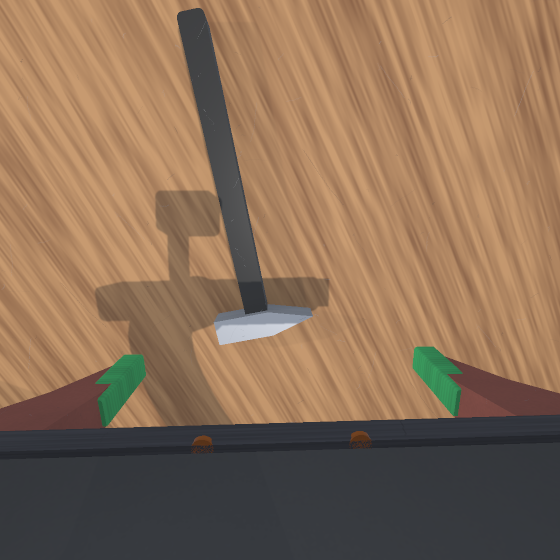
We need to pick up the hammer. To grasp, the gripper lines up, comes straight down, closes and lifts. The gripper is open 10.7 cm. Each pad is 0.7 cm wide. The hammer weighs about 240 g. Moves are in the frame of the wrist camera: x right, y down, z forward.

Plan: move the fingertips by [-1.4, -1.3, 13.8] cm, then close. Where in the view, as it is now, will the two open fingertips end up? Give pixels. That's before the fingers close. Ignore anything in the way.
[200, 304] and [324, 301]

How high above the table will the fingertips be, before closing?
0.3 cm

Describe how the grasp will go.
It's held firmly, and lifts cleanly.
